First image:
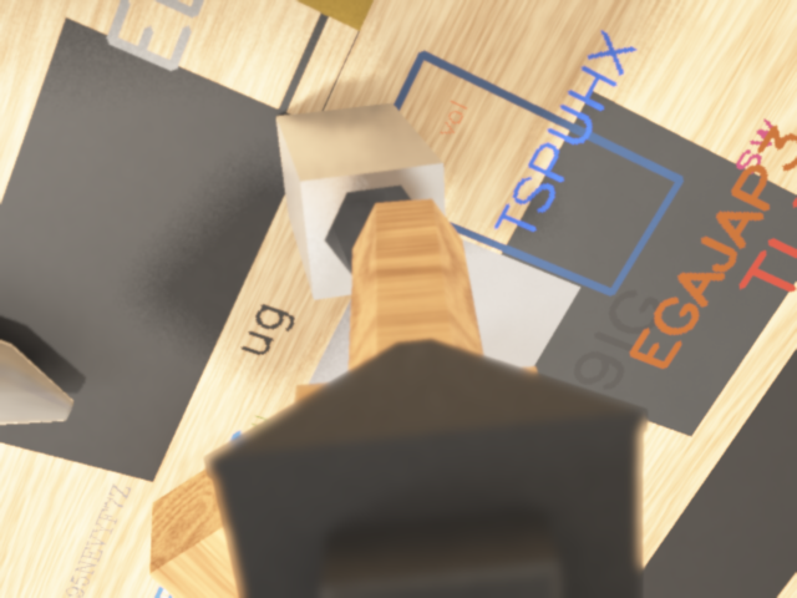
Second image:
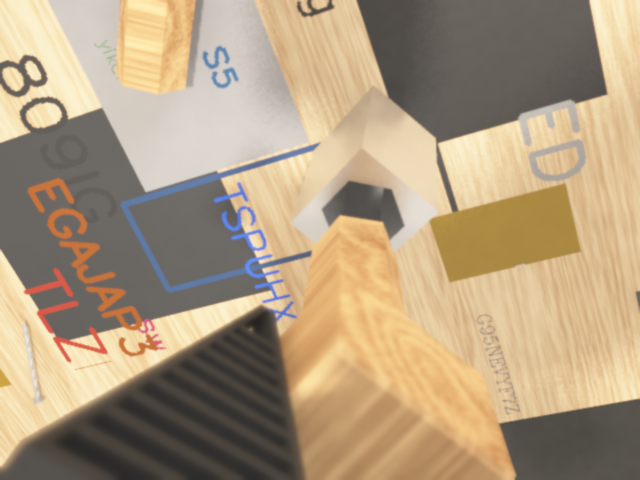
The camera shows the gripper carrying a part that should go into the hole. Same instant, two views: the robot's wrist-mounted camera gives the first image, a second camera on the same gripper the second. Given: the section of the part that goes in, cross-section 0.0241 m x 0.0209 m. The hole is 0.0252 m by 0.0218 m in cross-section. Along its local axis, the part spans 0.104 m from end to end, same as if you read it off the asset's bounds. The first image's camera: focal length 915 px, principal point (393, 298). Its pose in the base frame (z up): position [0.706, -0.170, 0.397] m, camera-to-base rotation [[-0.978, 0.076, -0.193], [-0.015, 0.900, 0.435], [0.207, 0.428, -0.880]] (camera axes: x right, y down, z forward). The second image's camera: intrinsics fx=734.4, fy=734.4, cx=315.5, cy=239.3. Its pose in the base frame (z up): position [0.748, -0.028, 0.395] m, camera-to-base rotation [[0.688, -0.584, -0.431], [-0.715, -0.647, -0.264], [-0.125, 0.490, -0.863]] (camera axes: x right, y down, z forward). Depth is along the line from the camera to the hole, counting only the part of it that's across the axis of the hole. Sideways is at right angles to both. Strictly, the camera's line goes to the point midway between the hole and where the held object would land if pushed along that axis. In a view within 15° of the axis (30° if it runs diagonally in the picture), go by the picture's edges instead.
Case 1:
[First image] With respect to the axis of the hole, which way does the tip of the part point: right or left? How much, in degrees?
right, 11.7°
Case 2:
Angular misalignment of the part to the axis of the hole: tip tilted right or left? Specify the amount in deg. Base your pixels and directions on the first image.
right, 11.7°
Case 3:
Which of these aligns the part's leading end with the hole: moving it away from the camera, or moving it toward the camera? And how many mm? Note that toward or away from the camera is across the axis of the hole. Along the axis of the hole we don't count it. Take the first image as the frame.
away, 0.1 mm
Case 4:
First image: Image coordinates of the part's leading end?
(407, 244)
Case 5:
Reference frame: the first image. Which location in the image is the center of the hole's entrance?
(377, 232)
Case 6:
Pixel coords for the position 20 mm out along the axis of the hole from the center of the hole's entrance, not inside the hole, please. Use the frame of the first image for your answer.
(395, 267)
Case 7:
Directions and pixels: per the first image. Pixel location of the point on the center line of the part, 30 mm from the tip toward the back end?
(412, 316)
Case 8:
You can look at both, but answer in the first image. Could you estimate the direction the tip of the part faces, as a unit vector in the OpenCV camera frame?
[-0.02, -0.51, 0.86]
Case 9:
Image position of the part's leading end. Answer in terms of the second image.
(355, 253)
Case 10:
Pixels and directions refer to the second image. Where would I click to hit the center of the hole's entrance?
(363, 217)
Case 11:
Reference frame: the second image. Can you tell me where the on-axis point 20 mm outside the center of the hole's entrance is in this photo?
(358, 251)
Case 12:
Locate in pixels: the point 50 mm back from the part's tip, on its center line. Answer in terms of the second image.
(354, 330)
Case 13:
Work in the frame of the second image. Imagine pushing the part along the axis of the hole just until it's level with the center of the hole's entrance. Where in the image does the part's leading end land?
(358, 230)
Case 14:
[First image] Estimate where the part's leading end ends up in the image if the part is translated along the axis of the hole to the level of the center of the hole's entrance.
(394, 222)
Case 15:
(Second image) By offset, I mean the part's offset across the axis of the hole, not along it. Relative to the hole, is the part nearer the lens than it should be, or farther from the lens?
Farther
